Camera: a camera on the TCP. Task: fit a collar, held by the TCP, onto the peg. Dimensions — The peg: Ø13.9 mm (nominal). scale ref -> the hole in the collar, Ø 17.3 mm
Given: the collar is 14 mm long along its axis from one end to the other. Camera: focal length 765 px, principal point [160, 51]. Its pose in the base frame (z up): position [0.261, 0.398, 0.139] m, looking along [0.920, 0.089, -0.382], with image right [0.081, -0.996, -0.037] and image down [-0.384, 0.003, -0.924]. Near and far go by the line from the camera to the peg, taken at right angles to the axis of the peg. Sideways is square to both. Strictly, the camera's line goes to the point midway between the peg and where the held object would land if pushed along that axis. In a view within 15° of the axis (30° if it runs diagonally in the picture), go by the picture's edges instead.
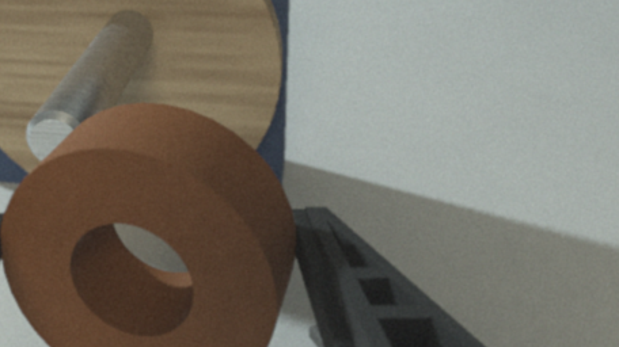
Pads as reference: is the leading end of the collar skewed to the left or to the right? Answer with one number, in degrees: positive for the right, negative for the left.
21

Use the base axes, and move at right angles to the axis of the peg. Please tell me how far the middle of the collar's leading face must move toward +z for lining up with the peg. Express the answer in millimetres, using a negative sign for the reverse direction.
-11.9

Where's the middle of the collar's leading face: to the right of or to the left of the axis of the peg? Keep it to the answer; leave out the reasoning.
right

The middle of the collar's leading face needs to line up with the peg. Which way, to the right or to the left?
left

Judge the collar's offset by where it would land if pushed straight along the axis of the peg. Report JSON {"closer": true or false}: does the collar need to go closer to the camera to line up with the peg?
{"closer": false}

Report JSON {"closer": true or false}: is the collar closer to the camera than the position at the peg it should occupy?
{"closer": true}

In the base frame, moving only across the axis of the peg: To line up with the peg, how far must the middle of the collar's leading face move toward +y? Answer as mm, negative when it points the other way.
32.1

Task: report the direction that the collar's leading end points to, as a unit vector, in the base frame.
[0.97, -0.25, -0.04]

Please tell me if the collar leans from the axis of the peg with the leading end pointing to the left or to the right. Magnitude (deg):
8° right

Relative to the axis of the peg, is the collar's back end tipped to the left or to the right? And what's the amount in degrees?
8° left

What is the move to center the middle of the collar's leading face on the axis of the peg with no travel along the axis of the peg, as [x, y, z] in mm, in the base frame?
[4.1, 32.1, -11.9]

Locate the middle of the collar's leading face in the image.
[166, 222]

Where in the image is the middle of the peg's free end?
[55, 142]

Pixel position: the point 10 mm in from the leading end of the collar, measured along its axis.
[142, 261]

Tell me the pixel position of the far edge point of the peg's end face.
[45, 162]

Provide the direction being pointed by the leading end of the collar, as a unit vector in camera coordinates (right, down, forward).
[0.33, -0.34, 0.88]

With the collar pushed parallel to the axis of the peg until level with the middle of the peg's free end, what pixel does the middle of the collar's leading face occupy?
[207, 100]

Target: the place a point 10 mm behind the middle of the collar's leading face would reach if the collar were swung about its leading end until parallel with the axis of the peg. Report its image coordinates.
[151, 265]

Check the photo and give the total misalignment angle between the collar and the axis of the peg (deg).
8
